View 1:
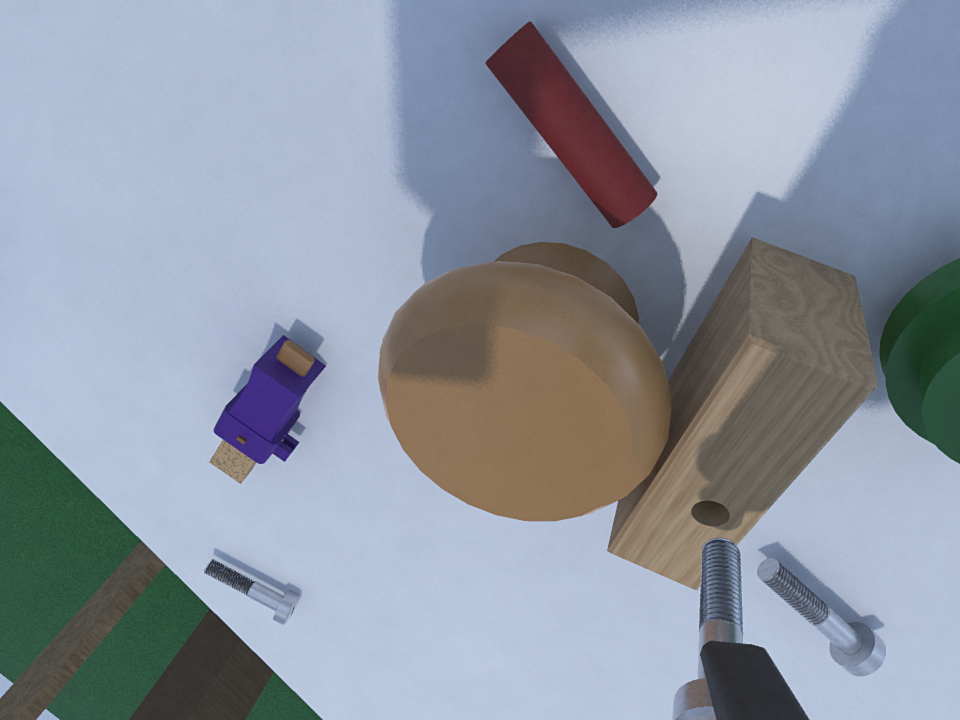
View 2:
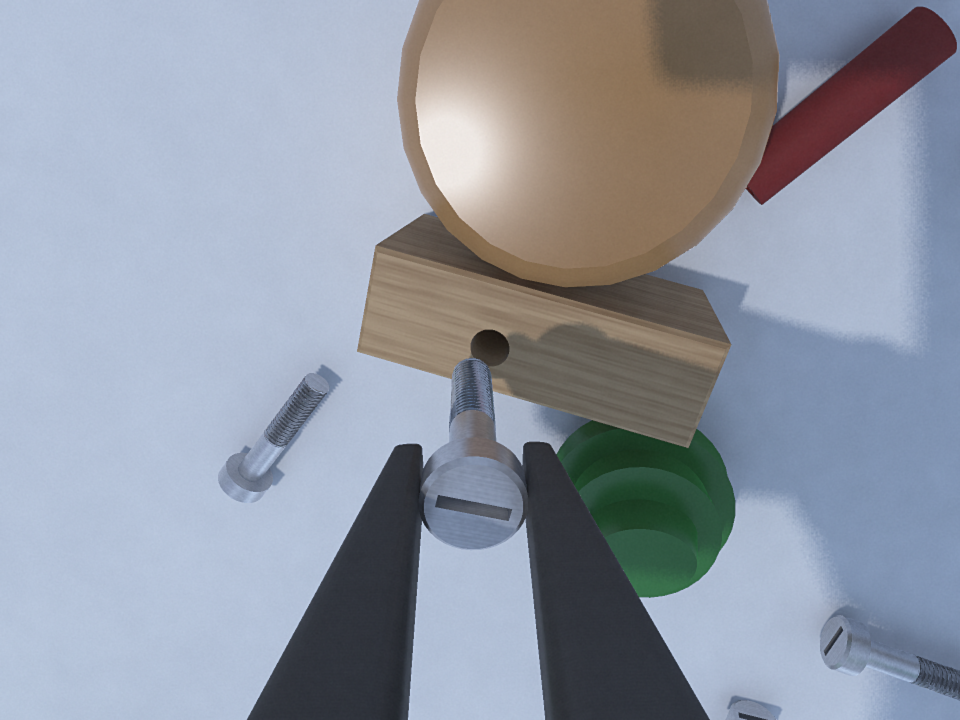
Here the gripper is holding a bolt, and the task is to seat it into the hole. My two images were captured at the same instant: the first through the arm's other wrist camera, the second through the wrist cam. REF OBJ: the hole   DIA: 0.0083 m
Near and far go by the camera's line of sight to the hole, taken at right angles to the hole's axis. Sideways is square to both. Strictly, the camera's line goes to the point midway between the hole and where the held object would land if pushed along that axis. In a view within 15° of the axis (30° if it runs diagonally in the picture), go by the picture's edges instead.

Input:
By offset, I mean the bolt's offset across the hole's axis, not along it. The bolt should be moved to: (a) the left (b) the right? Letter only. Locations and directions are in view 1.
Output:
a
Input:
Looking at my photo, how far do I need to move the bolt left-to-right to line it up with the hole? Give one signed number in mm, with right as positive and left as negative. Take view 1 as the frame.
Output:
-2.8 mm
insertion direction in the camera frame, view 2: [0.17, -0.36, 0.92]
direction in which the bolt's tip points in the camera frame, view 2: [-0.02, -0.37, 0.93]
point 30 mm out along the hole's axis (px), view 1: [700, 630]
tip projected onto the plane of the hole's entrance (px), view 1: [722, 524]
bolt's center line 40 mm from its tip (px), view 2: [473, 482]
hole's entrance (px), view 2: [489, 348]
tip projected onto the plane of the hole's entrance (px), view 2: [478, 361]
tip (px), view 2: [471, 375]
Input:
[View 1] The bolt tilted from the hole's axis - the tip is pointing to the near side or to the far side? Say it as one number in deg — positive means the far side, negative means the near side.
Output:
10.4
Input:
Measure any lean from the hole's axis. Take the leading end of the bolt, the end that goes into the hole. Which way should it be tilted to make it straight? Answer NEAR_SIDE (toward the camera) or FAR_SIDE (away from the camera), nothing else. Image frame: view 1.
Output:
NEAR_SIDE
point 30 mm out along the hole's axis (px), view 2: [462, 409]
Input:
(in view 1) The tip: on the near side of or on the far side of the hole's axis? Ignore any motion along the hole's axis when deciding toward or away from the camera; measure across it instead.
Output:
far side
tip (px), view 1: [721, 551]
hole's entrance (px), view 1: [710, 513]
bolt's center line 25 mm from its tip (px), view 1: [720, 640]
